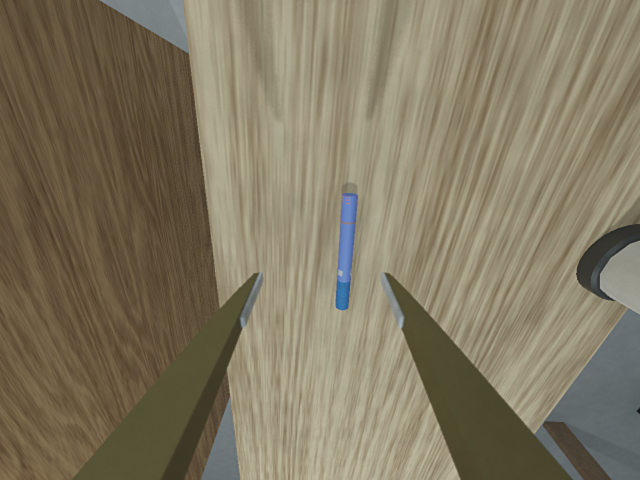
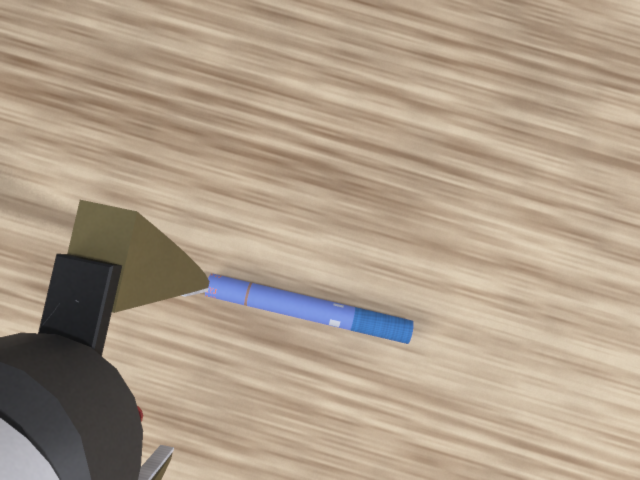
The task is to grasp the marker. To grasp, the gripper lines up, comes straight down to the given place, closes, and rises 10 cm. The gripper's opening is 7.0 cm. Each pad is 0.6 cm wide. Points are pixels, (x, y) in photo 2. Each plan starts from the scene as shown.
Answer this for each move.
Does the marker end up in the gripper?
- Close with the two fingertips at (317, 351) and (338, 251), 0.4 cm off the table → Yes.
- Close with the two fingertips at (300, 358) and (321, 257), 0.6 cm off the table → Yes.
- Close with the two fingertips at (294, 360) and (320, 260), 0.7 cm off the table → Yes.
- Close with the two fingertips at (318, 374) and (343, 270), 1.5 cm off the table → No.
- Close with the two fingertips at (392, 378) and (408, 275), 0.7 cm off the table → Yes.
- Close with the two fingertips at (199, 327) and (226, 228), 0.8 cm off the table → Yes.
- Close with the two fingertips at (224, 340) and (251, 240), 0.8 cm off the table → Yes.
